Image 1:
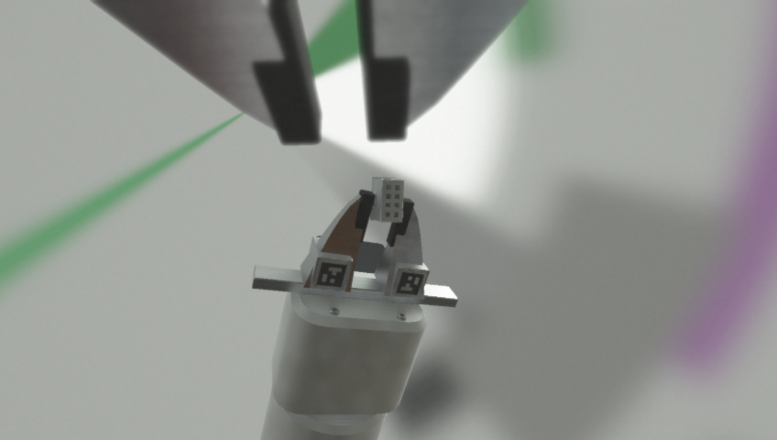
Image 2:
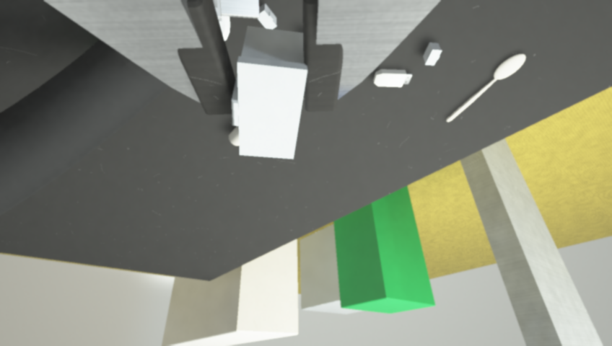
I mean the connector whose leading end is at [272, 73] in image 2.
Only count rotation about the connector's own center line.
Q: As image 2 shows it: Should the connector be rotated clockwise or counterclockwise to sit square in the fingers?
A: Counterclockwise

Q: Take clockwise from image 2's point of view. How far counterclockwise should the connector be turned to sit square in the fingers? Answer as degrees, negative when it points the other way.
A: 9

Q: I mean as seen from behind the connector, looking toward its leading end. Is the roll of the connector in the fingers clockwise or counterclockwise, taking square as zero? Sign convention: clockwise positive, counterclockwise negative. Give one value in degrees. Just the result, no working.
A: 9

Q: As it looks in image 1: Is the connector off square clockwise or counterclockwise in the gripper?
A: Counterclockwise
